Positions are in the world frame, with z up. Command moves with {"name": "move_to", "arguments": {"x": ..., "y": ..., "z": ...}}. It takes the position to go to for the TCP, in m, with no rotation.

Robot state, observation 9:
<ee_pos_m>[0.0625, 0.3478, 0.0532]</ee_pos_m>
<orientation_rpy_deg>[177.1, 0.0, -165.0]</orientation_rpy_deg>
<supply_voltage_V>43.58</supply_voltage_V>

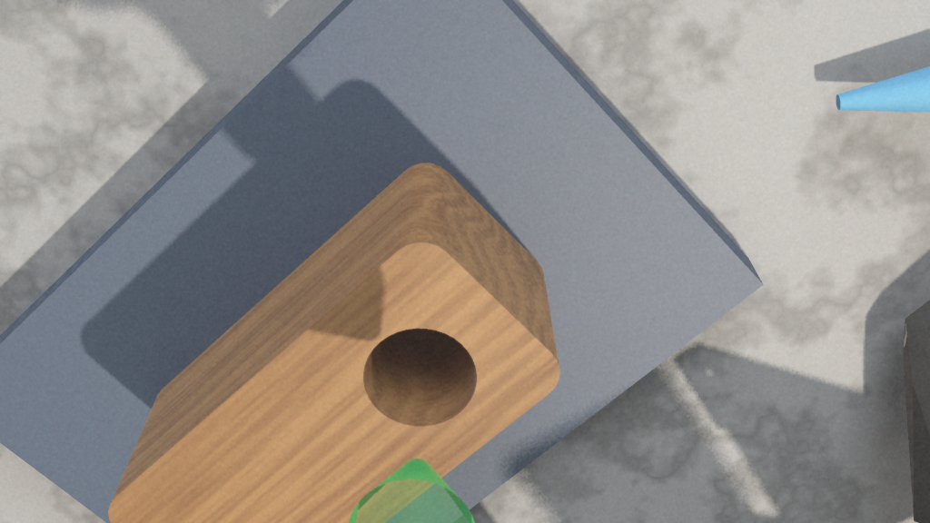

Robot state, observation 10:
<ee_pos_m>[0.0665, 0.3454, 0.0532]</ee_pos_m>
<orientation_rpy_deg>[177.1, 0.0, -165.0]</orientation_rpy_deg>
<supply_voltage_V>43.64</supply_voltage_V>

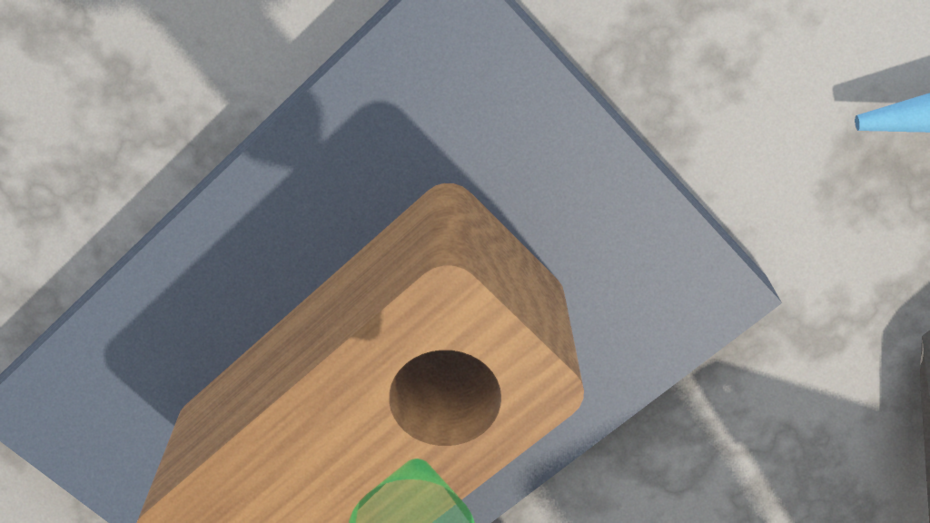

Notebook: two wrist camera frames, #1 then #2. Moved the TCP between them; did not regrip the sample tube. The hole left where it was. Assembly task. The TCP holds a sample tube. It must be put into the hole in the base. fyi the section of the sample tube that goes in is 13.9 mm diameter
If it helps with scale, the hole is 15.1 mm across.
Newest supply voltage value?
43.64 V
